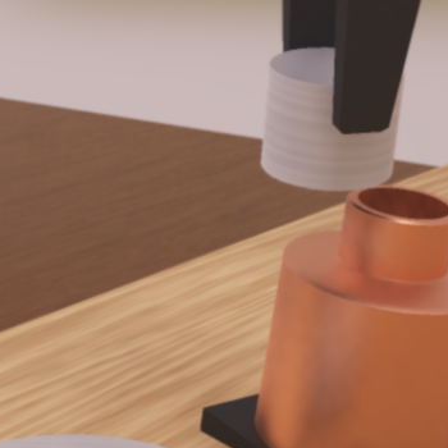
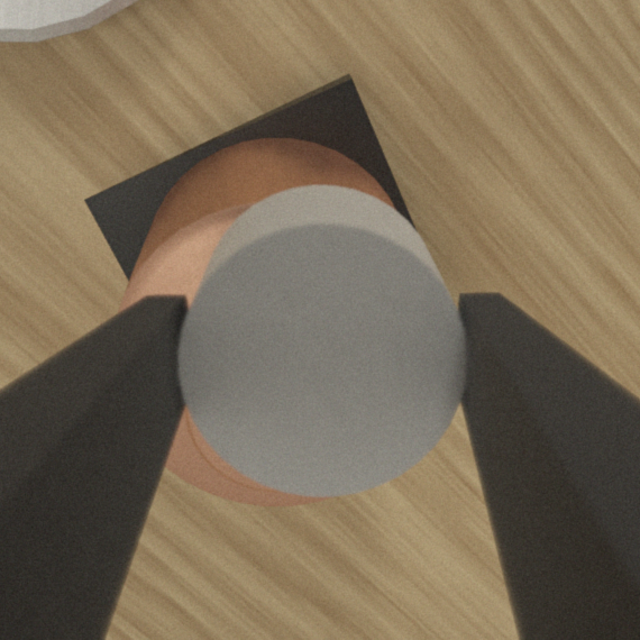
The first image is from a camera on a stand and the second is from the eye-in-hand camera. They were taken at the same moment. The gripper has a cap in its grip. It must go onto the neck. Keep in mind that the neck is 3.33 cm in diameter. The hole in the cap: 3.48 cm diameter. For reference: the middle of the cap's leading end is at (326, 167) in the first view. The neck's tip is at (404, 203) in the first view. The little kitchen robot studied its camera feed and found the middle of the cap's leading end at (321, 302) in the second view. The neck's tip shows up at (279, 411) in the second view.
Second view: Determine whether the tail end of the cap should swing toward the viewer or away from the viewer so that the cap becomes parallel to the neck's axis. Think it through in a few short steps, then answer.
If it were straight, the cap would be seen about 21° from end-on
It's seen about 16° from end-on
Its tail end leans 21 - 16 = 5° toward the viewer, so its leading end points away from the viewer
So: away
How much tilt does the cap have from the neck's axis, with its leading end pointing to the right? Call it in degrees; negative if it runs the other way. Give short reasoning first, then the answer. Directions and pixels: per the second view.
Leading end at (321, 302)
30 mm back along its center line: (323, 363)
If it were straight, that would be at (330, 381)
The difference has a component of 6.8 px to the left
At about 7.51 px/mm, that's 6.8 / 7.51 = 0.9 mm
Its tail end leans asin(0.9 / 30) = 2° that way, so its leading end points to the right
So: 2
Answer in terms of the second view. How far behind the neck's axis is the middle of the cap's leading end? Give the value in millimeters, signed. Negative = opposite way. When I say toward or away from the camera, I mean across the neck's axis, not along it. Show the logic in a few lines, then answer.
The second view: leading end at (321, 302), neck at (279, 411)
The first view: leading end at (326, 167), neck at (404, 203)
Let g be the gap along the axis, d the offset away from the second view's camera, and s the offset to the right in the second view
s ≈ 8.0 mm
In the second view it looks -17.4 mm out along the axis: 0.45 g + 0.89 d - 0.04 s = -17.4
In the first view it looks 6.5 mm out along the axis: 0.95 g + 0.15 d + 0.27 s = 6.5
Solving: g = 8.3 mm, d = -23.4 mm
So: -23.4
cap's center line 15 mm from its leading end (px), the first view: (331, 119)
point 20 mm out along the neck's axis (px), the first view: (417, 138)
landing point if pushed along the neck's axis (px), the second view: (319, 285)
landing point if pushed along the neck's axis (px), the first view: (321, 192)
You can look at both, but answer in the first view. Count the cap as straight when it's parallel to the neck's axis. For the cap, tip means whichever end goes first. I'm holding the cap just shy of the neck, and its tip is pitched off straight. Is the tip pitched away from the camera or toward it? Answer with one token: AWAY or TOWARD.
AWAY
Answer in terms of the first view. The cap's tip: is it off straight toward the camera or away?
Away, by 4°.
